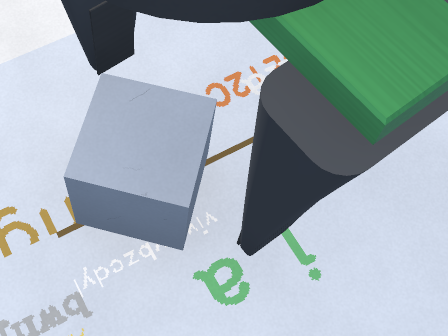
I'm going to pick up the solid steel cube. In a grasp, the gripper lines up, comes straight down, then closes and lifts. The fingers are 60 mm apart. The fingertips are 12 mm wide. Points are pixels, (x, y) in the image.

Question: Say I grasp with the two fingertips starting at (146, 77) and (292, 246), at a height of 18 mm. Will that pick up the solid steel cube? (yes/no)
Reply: no
